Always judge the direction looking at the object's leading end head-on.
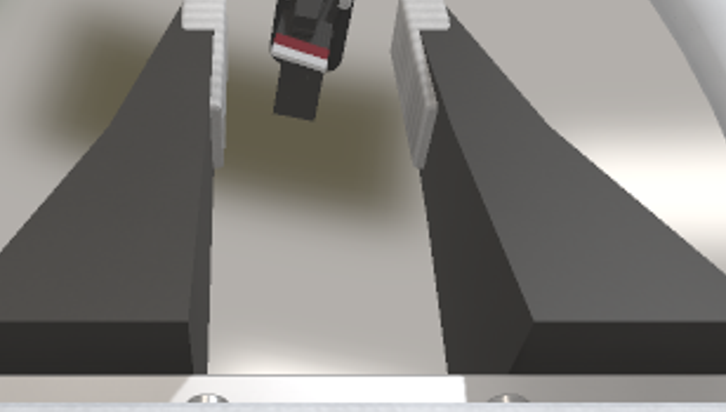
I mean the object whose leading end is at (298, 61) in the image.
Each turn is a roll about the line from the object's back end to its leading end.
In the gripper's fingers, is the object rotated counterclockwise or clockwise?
Clockwise

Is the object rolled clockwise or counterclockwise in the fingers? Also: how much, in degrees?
Clockwise, 8°

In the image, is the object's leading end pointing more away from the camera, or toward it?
Toward
